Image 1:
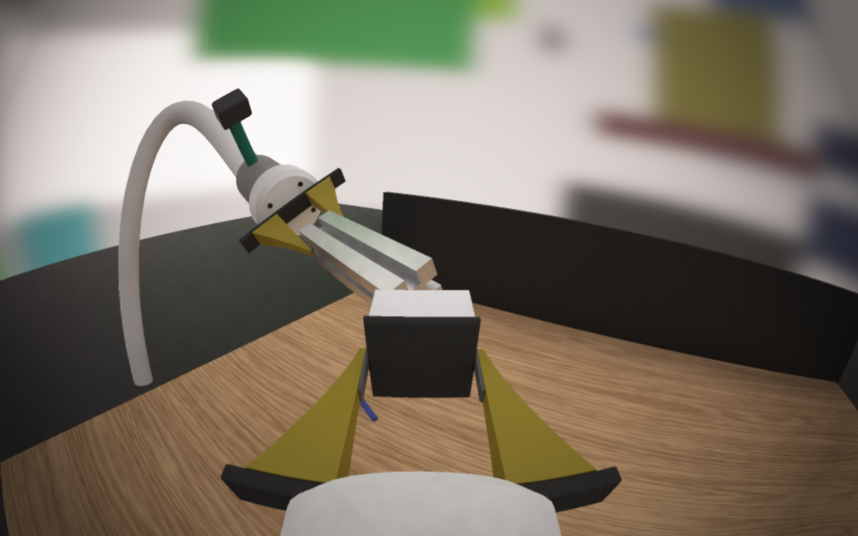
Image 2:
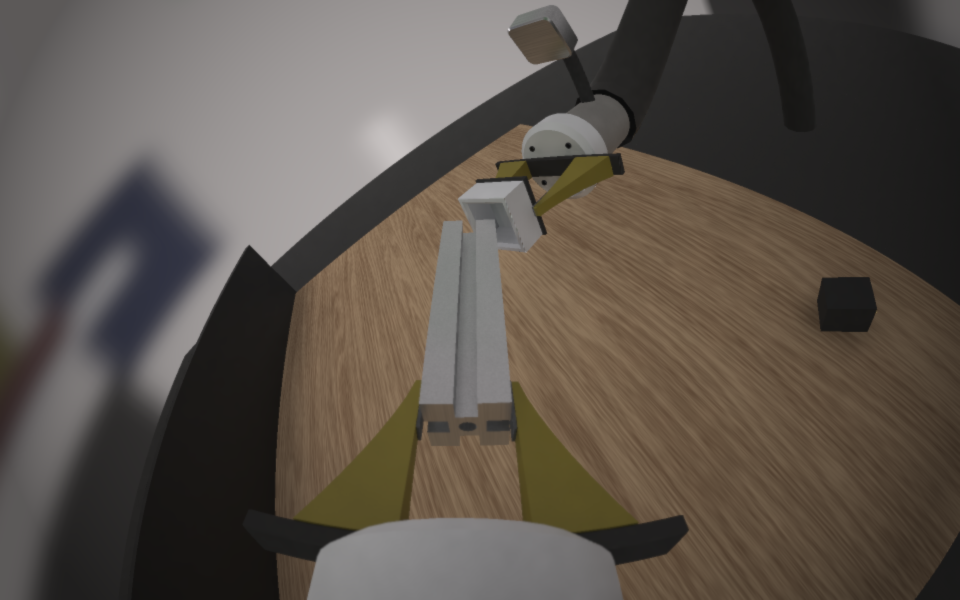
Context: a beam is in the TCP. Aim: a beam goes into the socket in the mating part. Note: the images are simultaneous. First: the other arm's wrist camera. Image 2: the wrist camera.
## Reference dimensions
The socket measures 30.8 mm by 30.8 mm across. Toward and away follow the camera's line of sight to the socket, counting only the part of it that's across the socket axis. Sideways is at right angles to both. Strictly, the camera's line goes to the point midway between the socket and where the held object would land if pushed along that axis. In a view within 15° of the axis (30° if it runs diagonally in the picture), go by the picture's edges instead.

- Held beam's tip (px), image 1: (418, 296)
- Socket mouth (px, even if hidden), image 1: (421, 327)
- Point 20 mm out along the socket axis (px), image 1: (422, 303)
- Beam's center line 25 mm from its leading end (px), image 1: (391, 279)
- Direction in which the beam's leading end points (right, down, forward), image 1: [0.65, 0.31, -0.69]
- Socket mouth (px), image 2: (491, 225)
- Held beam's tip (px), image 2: (470, 242)
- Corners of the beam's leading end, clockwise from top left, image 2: (443, 221), (494, 219), (495, 261), (447, 263)
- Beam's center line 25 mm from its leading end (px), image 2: (469, 265)
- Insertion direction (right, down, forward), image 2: [0.59, -0.65, 0.47]
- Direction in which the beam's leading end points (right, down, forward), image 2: [-0.01, -0.62, 0.79]
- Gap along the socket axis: 22 mm
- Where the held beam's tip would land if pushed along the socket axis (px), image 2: (491, 221)
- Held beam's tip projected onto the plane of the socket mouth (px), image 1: (418, 322)
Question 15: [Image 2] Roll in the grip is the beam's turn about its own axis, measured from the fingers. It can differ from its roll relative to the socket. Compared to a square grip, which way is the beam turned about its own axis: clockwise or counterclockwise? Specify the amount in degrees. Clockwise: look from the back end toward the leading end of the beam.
3.7° counterclockwise
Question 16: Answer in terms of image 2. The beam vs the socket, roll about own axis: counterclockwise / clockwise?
Clockwise
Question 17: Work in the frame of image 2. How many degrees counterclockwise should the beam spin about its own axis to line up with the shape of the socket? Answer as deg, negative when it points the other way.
20.9
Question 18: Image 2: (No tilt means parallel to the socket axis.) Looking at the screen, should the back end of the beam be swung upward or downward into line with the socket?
upward
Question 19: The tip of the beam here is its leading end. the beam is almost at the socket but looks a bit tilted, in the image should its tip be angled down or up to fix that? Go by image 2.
its tip should be angled down.
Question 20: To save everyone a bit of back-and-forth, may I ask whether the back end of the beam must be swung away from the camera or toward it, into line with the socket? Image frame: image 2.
Away
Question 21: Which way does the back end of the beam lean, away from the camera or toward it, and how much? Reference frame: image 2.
Toward the camera, 34.8 degrees.
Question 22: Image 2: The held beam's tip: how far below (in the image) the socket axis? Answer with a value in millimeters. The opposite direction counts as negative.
-2
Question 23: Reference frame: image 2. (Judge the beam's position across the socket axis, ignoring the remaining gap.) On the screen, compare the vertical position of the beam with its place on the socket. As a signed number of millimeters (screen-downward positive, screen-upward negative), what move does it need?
+2 mm
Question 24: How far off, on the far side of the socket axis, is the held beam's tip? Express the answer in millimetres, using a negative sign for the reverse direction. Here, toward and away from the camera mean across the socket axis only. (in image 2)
-3
